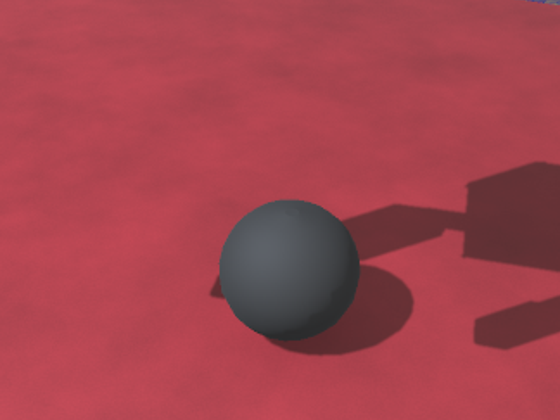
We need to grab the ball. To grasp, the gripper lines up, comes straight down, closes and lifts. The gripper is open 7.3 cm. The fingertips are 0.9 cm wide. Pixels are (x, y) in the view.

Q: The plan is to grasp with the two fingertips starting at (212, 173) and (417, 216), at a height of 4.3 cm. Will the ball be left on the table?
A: Yes.
